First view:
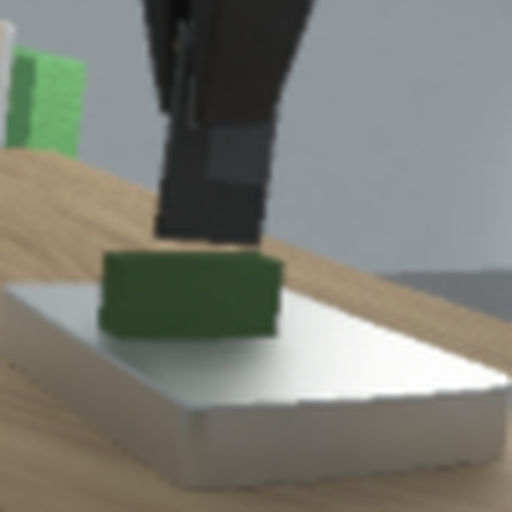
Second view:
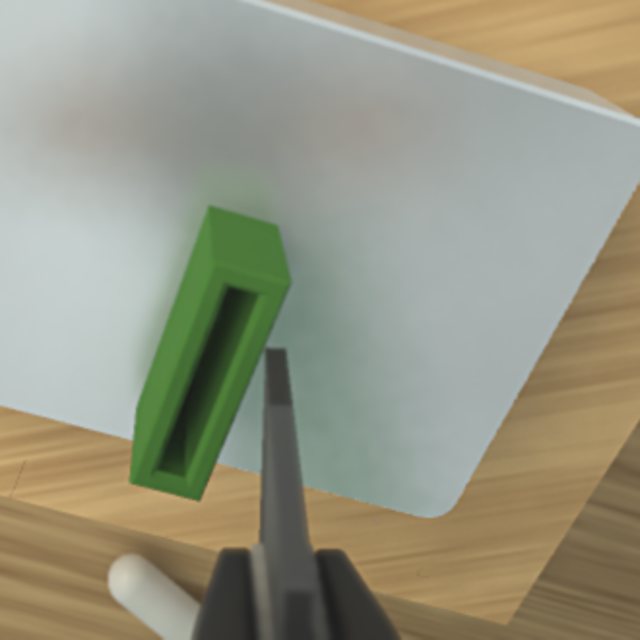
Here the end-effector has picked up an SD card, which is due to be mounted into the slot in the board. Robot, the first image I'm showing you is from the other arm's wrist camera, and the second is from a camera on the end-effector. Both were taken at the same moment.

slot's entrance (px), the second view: (205,390)
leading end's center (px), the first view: (208,244)
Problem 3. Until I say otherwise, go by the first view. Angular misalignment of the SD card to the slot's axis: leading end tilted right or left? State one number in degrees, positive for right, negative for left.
-2
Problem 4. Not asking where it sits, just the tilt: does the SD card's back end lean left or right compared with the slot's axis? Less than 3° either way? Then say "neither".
neither
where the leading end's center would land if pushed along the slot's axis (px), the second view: (268,426)
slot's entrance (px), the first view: (196,256)
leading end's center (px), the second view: (271,450)
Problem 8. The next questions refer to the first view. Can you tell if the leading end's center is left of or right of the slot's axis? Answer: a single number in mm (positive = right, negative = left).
1.8
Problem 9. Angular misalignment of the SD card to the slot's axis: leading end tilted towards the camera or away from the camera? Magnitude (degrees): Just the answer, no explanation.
towards, 7°
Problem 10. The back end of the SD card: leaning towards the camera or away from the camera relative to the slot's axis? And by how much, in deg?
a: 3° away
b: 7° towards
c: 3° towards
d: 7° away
d
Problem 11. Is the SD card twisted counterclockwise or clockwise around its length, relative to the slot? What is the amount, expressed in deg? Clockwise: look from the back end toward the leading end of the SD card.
counterclockwise, 18°
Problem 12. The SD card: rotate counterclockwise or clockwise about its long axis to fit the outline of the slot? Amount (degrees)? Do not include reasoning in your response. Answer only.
clockwise, 18°
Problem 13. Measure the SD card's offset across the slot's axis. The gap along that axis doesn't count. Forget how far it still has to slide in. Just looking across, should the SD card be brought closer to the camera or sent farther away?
farther away
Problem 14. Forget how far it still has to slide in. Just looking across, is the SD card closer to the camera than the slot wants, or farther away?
closer
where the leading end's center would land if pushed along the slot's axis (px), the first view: (205,265)
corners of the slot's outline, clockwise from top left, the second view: (228,288), (259,297), (185,482), (156,474)
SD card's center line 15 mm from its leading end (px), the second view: (278,552)
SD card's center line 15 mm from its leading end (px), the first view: (220,155)
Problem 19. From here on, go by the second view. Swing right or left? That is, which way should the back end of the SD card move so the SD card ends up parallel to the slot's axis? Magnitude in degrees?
right, 3°
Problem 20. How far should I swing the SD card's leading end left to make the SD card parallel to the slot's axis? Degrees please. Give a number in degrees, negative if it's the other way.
3
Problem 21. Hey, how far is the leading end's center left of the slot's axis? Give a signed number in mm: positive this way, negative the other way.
-6.5
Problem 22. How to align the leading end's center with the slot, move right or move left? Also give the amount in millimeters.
left, 6.5 mm
